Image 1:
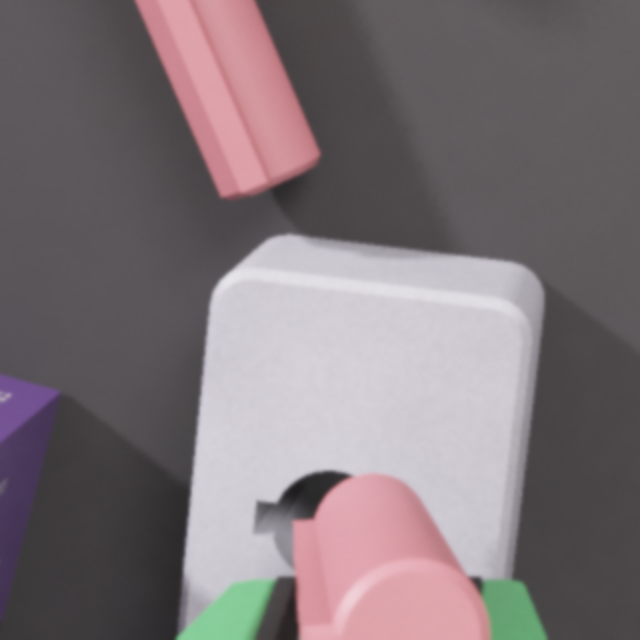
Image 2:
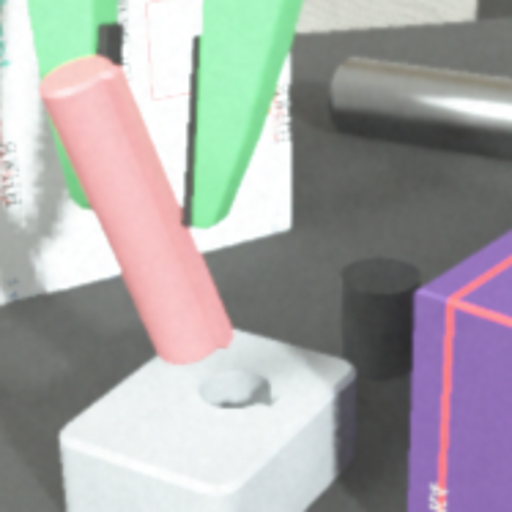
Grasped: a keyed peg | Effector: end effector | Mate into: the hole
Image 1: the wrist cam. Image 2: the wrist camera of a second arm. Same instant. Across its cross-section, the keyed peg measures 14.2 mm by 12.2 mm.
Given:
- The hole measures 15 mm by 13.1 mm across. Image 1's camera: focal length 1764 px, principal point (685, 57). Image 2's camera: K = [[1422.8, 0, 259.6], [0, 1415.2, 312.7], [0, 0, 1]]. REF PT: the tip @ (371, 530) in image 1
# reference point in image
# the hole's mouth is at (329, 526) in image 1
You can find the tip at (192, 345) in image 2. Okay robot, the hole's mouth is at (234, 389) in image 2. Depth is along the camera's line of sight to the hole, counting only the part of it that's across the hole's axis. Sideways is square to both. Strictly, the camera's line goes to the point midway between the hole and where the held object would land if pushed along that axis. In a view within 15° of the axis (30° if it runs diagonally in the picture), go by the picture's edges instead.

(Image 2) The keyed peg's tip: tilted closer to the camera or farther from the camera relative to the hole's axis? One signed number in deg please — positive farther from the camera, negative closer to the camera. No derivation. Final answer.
5

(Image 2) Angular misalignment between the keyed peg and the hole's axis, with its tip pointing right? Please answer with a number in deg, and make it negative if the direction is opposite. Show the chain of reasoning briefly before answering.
Tip at (192, 345)
50 mm back along its center line: (84, 98)
If it were straight, that would be at (178, 71)
The difference has a component of 94.8 px left
At about 6.39 px/mm, that's 94.8 / 6.39 = 14.8 mm
Its tail end leans asin(14.8 / 50) = 17° that way, so its tip points right
Answer: 17

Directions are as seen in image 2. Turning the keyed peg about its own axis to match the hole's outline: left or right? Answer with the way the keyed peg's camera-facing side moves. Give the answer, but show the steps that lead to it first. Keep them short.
Across its tip, its midline runs from (162, 345) to (223, 345)
Matched to the hole, that would run from (164, 343) to (221, 348)
So it's rolled about 7° right
Answer: Left

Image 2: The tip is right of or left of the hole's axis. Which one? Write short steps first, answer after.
Tip at (192, 345), hole at (234, 389)
Gap along the axis ≈ 9.3 mm
Pushed straight in, it lands at (195, 390)
Its miss has a component of 39.6 px left
Scale that way ≈ 5.63 px/mm
Offset = 39.6 / 5.63 = 7.0 mm
Answer: Left
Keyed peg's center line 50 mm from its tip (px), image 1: (407, 629)
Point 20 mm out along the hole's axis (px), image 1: (290, 600)
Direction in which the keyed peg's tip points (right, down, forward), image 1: [-0.23, 0.10, 0.97]
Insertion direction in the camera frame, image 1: [0.00, -0.10, 0.99]
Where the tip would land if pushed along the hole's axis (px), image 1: (385, 499)

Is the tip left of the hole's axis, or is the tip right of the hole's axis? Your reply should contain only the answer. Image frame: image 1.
Right

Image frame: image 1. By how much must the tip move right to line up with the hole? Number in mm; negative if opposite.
-4.2
